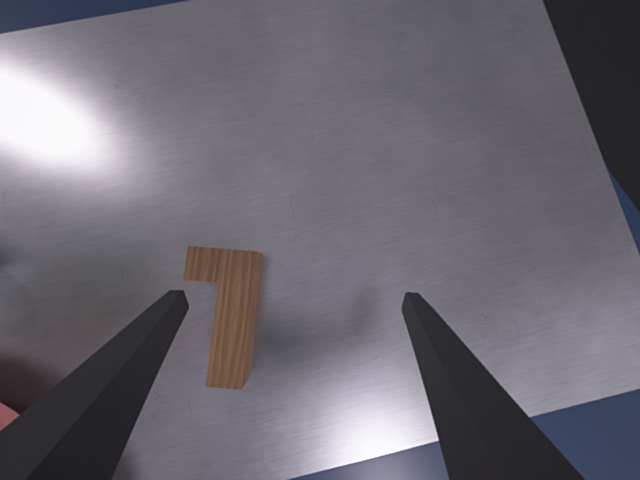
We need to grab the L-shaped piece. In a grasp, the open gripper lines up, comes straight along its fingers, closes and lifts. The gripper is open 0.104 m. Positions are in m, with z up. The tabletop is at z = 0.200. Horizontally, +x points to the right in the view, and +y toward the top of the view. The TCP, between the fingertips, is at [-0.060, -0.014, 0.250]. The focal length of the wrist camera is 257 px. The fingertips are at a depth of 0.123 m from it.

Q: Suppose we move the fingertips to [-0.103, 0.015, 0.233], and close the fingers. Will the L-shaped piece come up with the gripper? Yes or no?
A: No

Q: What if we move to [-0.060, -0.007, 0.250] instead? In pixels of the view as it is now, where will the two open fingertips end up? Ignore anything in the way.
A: [187, 282] and [402, 285]

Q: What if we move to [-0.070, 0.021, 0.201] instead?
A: [211, 239] and [362, 241]
